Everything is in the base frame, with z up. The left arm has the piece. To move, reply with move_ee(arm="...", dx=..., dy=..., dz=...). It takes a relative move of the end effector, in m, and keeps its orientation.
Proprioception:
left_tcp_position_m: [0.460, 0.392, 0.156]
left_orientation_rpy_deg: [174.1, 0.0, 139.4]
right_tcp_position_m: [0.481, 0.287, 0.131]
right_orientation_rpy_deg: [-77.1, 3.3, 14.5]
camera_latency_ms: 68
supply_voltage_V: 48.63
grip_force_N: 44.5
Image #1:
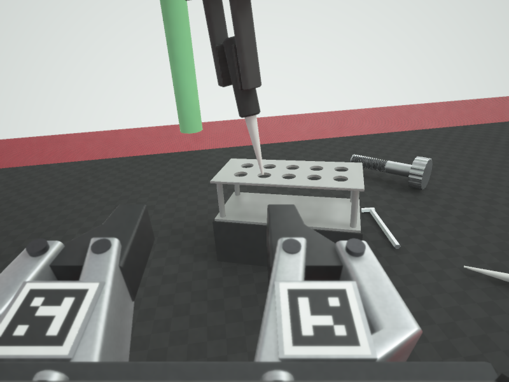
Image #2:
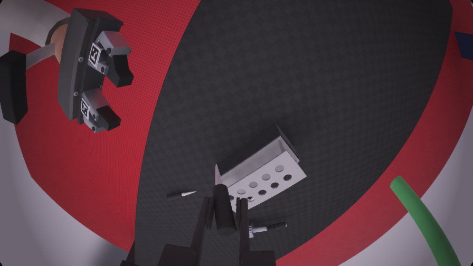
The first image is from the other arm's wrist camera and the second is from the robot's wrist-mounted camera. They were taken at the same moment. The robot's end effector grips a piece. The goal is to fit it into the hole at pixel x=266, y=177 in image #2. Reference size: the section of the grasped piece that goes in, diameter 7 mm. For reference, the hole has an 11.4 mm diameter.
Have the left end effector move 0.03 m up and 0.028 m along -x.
move_ee(arm="left", dx=-0.028, dy=0.000, dz=0.030)
